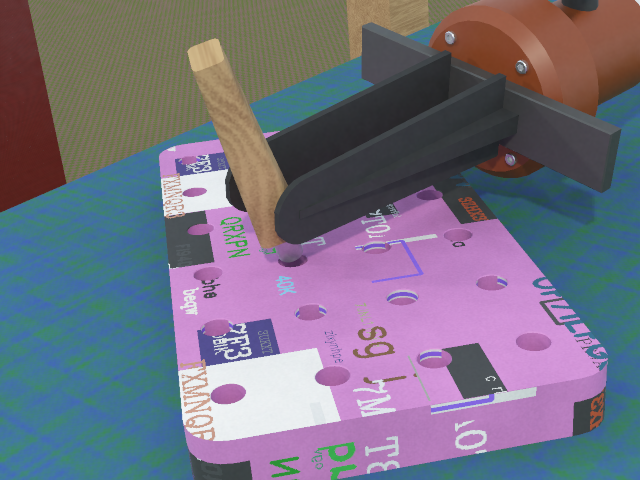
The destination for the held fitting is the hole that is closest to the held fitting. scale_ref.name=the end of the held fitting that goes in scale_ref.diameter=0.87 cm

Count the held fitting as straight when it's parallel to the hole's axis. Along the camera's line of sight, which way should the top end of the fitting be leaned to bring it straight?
Away from the camera
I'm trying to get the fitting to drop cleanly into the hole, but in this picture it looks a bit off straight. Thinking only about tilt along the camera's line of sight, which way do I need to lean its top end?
Away from the camera
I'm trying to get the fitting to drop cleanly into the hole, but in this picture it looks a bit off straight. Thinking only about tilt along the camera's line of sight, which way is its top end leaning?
Toward the camera
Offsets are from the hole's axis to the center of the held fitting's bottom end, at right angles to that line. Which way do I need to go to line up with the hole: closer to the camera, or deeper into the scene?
Closer to the camera.
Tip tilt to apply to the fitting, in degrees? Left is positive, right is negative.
+13°
